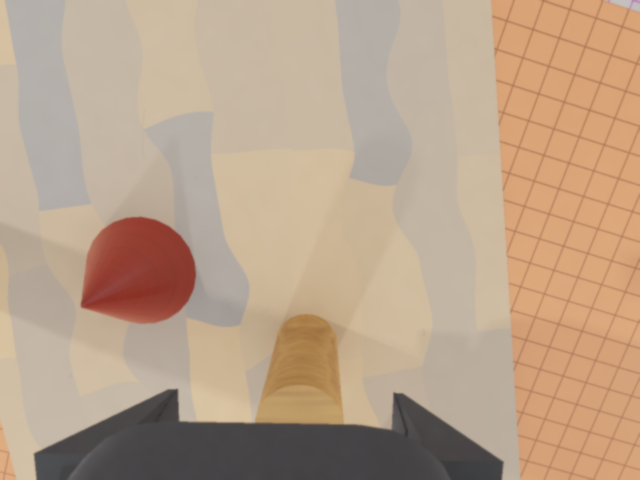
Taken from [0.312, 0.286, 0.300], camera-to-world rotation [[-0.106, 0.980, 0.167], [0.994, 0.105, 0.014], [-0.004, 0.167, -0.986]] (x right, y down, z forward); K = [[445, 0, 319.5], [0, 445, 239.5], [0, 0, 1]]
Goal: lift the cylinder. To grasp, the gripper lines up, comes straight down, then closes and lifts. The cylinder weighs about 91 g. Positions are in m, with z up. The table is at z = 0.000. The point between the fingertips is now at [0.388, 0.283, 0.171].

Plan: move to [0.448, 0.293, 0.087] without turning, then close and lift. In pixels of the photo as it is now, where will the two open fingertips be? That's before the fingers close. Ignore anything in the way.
[242, 428] and [371, 431]

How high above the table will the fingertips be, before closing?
0.087 m

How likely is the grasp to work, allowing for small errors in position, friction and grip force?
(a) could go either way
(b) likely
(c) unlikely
b

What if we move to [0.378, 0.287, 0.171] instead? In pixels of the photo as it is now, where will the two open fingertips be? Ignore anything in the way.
[192, 377] and [408, 381]

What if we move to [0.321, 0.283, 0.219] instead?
[115, 209] and [482, 215]

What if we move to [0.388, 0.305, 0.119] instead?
[268, 347] and [424, 349]

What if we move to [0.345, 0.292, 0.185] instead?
[203, 291] and [455, 296]

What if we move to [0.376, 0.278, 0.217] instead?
[89, 469] and [411, 475]

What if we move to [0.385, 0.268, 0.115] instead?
[184, 327] and [338, 330]

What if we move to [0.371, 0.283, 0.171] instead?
[182, 356] and [399, 360]
